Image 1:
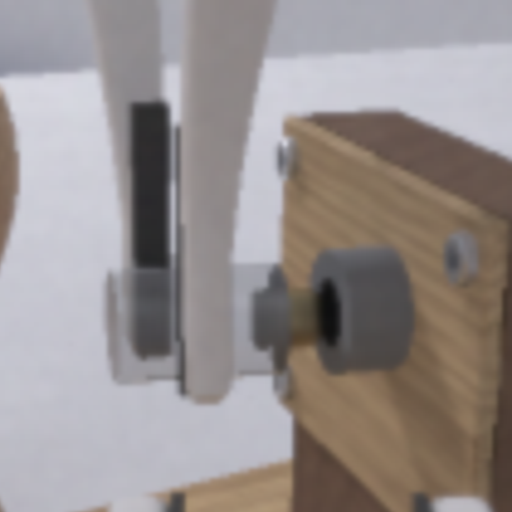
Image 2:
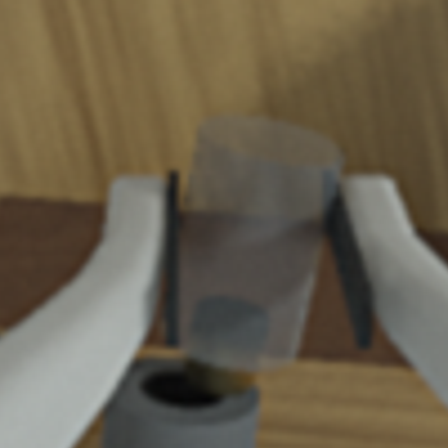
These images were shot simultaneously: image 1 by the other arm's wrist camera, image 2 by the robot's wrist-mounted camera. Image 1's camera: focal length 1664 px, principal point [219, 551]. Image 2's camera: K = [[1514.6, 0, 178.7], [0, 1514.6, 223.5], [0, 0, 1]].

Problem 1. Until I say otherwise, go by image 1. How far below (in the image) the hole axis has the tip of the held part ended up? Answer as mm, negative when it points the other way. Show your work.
Tip at [316, 316], hole at [329, 312]
Gap along the axis ≈ 0.5 mm
Pushed straight in, it lands at [319, 316]
Its miss has a component of 3.0 px down in the image
Scale that way ≈ 7.63 px/mm
Offset = 3.0 / 7.63 = 0.4 mm
Final answer: +0.4
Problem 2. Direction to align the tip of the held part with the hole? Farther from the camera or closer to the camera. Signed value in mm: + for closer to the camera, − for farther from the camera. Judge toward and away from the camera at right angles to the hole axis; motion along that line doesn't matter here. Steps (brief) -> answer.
Image 1: tip at [316, 316], hole at [329, 312]
Image 2: tip at [217, 380], hole at [183, 388]
Let g be the gap along the axis, d the offset away from image 1's camera, and s the offset downward in image 1
s ≈ 0.4 mm
In image 1 it looks 1.8 mm out along the axis: 0.94 g + 0.34 d = 1.8
In image 2 it looks 3.5 mm across the axis (right is positive): 0.94 d - 0.34 s = 3.5
Solving: g = 0.5 mm, d = 3.9 mm
Final answer: +3.9
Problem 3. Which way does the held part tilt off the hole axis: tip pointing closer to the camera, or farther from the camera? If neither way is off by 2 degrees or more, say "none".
closer
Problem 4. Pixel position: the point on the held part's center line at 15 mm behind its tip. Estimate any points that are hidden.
[205, 322]
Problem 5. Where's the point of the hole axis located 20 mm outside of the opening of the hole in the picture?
[182, 325]
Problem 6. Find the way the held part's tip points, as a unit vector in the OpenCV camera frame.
[0.98, -0.07, 0.18]
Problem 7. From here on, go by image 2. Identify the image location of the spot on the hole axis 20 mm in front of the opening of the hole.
[201, 211]
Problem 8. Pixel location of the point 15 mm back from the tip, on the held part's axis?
[246, 252]
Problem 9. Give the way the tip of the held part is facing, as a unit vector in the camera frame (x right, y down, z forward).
[-0.19, 0.92, 0.35]
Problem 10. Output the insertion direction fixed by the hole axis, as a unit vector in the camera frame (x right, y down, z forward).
[-0.09, 0.93, 0.35]
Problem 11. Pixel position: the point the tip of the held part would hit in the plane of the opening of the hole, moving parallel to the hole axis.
[217, 385]
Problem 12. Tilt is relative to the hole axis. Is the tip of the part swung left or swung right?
It's swung left.
